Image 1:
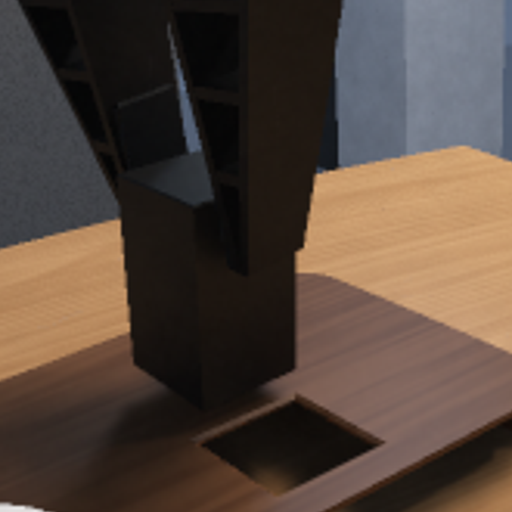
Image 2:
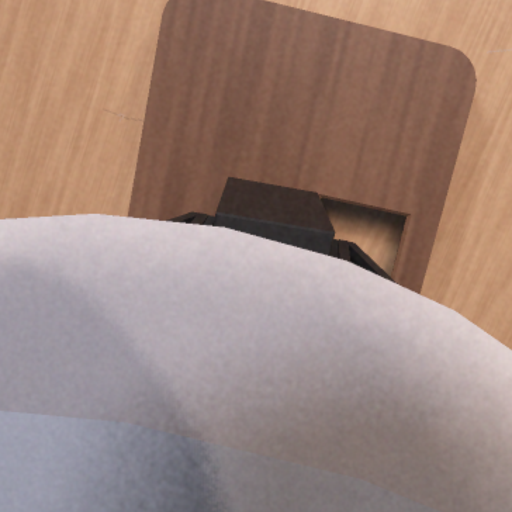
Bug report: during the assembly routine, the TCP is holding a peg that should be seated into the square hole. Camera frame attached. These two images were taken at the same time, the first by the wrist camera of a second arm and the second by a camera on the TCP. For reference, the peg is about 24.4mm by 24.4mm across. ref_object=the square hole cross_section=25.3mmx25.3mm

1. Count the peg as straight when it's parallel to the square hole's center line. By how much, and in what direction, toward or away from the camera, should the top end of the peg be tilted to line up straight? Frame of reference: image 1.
3° away from the camera
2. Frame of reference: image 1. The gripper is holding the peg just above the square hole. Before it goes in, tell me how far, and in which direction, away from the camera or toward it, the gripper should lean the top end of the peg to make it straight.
3 degrees, away from the camera
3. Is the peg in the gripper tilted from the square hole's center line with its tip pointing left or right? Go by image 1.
left
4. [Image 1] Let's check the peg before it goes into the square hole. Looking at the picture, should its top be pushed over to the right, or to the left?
Left
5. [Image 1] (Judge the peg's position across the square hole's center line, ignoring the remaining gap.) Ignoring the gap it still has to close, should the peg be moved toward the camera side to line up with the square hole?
Yes
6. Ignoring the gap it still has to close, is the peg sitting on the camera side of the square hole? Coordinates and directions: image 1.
No
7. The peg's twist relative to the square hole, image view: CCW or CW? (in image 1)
CCW
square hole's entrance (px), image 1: [287, 440]
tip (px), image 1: [214, 368]
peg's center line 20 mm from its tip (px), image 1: [210, 282]
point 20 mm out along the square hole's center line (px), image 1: [282, 348]
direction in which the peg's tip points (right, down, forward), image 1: [0.04, 0.80, 0.60]
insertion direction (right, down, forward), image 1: [0.08, 0.83, 0.55]
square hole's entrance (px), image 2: [354, 249]
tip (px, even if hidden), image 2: [265, 227]
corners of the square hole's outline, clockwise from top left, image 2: [321, 197], [407, 216], [386, 298], [301, 281]
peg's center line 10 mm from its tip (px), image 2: [265, 236]
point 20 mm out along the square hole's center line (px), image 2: [360, 270]
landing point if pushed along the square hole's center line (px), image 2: [266, 223]
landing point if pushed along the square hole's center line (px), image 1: [216, 389]
